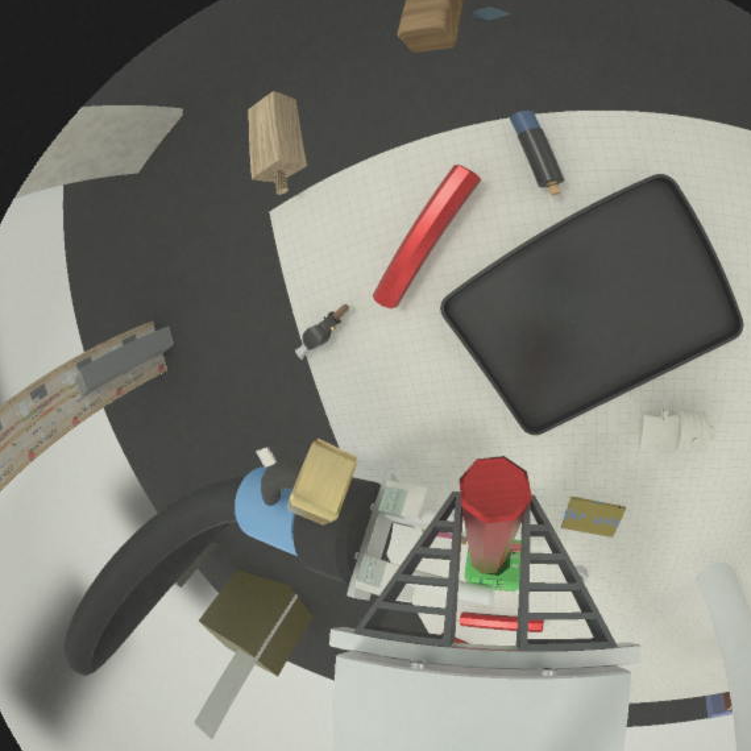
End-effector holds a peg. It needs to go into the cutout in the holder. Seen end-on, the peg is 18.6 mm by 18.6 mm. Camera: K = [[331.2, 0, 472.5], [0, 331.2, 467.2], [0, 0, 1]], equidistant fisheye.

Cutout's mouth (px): (494, 559)
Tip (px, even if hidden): (486, 557)
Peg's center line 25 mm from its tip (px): (488, 549)

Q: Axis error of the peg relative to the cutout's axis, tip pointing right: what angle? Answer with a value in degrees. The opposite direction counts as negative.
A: -1.4
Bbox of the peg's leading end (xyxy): [472, 543, 501, 572]
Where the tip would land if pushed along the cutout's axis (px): (486, 558)
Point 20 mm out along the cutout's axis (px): (494, 553)

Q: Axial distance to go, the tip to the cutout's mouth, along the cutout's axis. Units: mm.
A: Unclear when looking along the axis: about 0 to 7 mm. A look from the side would help.

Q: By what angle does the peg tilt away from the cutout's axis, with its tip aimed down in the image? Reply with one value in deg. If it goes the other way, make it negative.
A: 0.6

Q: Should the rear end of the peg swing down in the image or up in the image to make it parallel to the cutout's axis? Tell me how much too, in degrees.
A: 0.6° down
